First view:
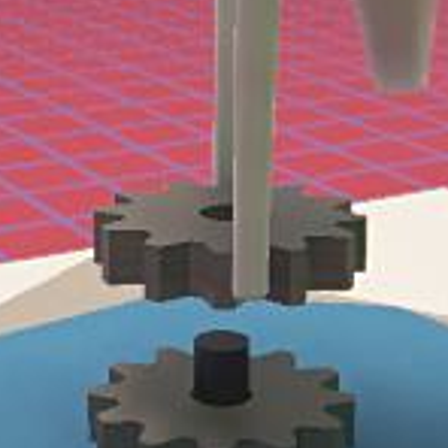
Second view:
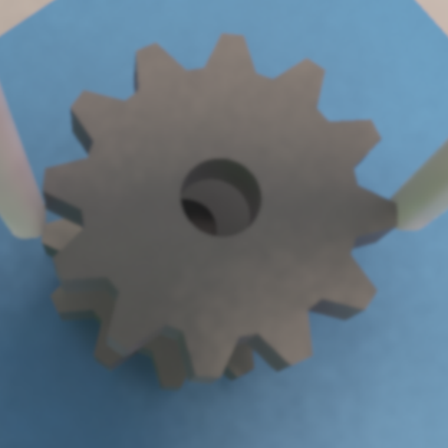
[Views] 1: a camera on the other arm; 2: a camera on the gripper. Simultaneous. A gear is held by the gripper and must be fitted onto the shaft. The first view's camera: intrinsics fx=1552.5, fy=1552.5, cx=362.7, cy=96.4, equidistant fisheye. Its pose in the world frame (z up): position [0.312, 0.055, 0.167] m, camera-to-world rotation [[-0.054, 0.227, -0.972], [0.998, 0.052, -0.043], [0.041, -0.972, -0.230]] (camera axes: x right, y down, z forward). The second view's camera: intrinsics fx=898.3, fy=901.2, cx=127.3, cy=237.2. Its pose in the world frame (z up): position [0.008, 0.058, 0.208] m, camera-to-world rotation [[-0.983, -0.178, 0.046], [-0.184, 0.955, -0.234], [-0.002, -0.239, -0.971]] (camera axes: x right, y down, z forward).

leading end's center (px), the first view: [230, 265]
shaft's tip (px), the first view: [222, 340]
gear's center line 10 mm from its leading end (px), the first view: [230, 220]
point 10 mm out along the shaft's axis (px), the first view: [222, 296]
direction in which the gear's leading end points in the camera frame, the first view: [-0.04, 0.98, 0.19]
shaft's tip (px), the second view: [185, 229]
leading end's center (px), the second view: [212, 215]
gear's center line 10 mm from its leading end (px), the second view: [219, 200]
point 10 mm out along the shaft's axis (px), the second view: [189, 215]
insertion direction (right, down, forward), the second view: [0.00, 0.24, 0.97]
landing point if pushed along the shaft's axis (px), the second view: [204, 237]
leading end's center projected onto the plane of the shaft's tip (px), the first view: [229, 334]
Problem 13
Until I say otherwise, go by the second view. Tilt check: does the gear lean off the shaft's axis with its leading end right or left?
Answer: left
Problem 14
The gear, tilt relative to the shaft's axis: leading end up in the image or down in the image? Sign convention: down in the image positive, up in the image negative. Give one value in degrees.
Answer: 0
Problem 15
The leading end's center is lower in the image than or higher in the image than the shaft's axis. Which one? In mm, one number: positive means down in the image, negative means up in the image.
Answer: 1.7
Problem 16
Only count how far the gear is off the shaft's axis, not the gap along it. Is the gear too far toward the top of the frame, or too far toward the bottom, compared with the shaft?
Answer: Too far toward the bottom
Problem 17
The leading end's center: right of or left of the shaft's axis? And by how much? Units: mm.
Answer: 3.6 mm right
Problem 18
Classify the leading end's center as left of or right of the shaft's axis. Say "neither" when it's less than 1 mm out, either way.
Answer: right
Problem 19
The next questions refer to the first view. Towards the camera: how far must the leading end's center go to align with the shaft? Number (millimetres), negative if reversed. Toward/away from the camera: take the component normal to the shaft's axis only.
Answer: 3.7
